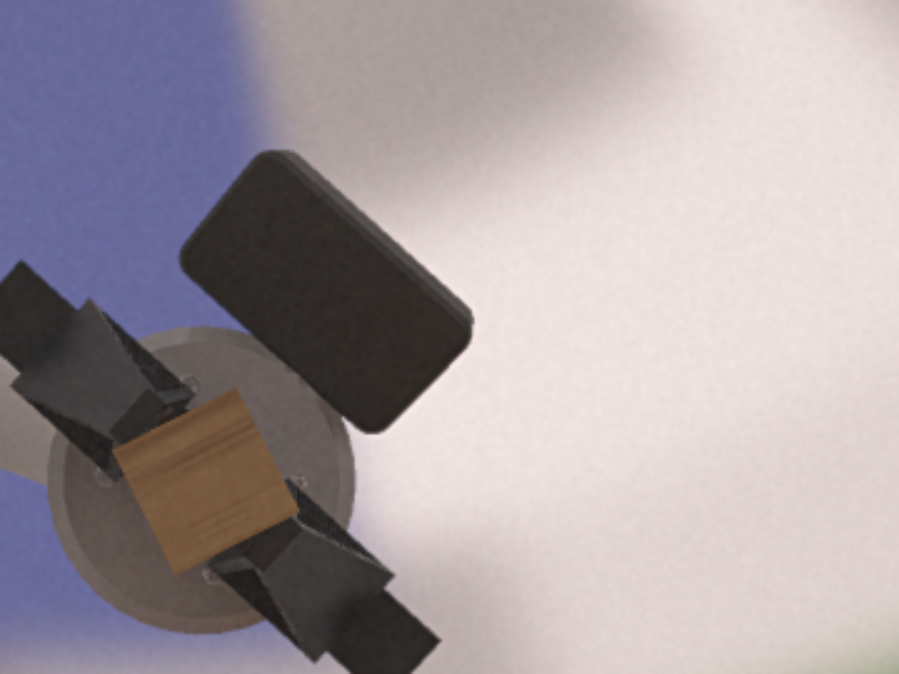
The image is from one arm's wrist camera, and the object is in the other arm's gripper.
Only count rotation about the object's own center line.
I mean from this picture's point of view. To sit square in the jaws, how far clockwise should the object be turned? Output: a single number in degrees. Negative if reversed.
-20.7
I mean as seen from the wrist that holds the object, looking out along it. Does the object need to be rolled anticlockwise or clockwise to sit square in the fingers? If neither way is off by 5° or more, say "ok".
Clockwise
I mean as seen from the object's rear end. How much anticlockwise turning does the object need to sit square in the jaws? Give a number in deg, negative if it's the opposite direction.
-20.7
